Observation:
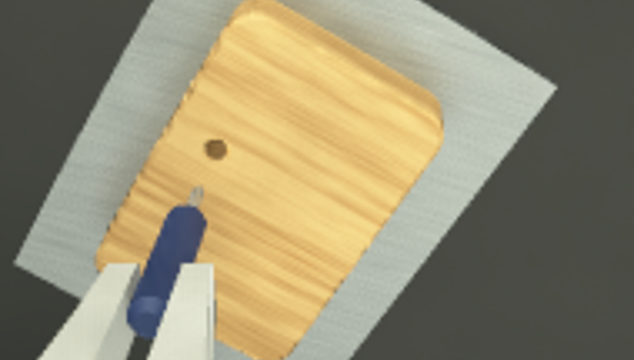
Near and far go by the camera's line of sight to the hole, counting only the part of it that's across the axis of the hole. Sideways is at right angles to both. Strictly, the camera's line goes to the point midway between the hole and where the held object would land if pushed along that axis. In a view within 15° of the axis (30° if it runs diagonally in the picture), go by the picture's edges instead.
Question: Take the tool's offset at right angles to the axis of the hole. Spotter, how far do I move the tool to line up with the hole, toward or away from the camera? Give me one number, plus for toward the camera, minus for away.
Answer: -2 mm
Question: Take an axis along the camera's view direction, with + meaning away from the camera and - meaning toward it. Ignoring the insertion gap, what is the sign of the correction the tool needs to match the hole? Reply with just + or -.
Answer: +
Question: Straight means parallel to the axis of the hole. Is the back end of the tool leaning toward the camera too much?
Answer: Yes
